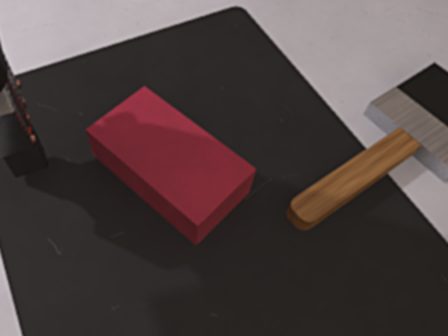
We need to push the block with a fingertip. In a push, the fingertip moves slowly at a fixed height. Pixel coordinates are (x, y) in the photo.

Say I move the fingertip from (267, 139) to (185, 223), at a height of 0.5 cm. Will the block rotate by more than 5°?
Yes
